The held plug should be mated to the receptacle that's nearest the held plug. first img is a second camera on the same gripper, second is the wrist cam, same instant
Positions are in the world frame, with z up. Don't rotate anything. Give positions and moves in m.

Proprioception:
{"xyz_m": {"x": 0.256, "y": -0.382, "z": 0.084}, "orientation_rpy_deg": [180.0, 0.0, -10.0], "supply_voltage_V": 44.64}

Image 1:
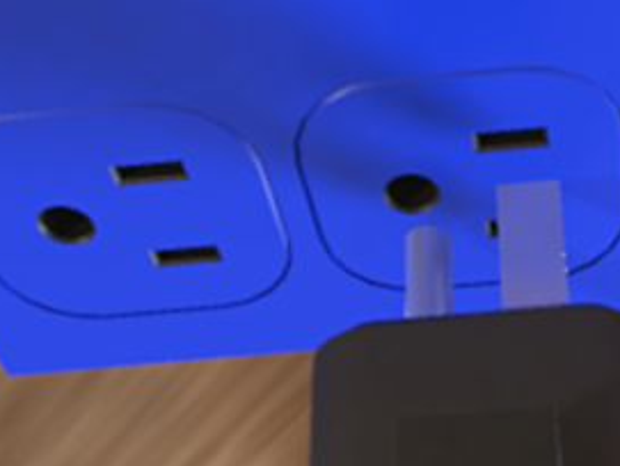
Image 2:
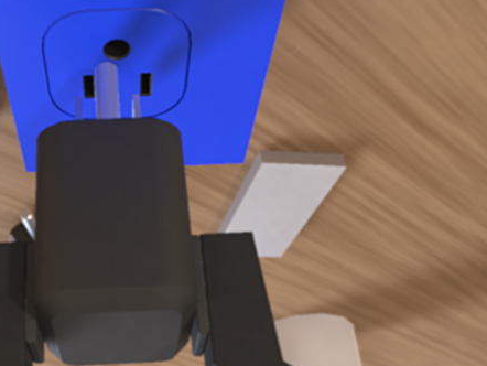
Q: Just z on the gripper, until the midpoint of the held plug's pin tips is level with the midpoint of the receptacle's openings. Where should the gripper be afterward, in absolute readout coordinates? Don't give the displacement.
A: {"x": 0.256, "y": -0.382, "z": 0.080}
